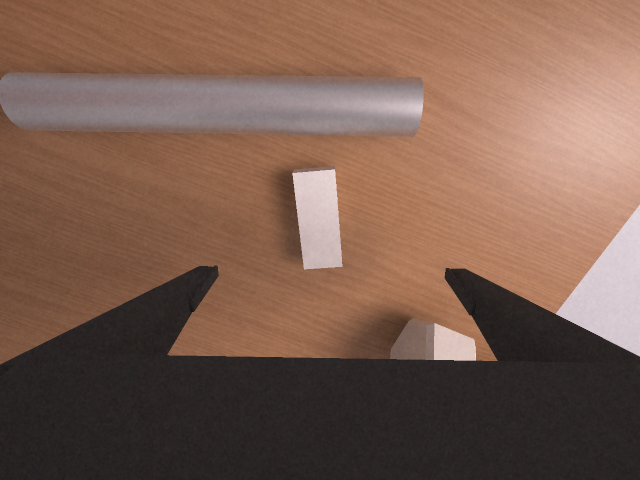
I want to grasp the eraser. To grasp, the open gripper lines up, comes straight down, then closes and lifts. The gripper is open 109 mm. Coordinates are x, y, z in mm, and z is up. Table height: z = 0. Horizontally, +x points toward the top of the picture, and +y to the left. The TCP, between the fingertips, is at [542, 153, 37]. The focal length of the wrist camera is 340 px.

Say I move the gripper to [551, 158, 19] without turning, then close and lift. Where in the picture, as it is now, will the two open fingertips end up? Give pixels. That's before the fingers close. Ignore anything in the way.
[217, 240] and [425, 242]

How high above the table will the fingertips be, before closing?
19 mm

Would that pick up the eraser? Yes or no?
No

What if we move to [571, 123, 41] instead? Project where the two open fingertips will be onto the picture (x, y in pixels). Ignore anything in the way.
[275, 218] and [526, 219]

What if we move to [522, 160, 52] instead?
[197, 323] and [433, 327]

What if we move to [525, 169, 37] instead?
[189, 301] and [405, 304]

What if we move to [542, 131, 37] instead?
[262, 271] and [490, 273]

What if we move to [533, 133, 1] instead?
[272, 258] and [458, 260]
